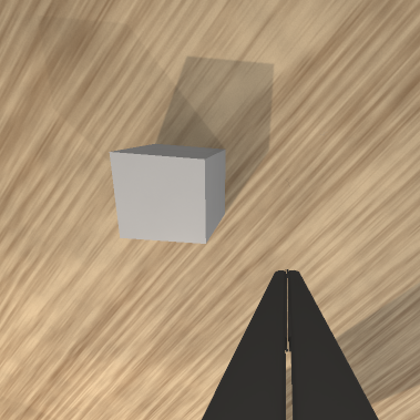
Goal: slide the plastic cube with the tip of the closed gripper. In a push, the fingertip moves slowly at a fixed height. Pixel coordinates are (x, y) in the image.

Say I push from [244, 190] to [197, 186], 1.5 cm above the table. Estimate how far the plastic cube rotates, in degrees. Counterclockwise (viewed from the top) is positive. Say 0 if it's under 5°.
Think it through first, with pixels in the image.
In the image, it goes mostly left.
The center of mass is at [178, 189]. Projected to the push's height, it's at [184, 185].
The push's line passes through the center of mass.
Pushing left, through the center of mass, slides it with almost no turn.
Answer: 0
